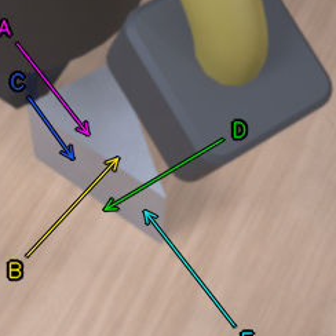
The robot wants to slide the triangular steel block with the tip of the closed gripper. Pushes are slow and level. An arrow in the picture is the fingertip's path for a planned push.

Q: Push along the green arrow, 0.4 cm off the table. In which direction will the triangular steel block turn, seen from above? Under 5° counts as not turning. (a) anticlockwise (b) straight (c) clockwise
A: c
